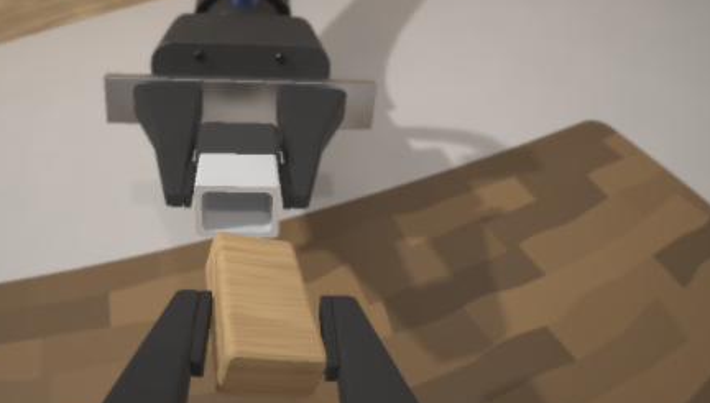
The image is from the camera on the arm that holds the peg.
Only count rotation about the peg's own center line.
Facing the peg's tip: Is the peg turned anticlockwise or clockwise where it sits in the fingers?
Anticlockwise

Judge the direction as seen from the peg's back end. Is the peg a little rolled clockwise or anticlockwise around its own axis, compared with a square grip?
Clockwise

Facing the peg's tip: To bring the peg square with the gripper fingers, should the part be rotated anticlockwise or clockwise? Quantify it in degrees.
14 degrees clockwise
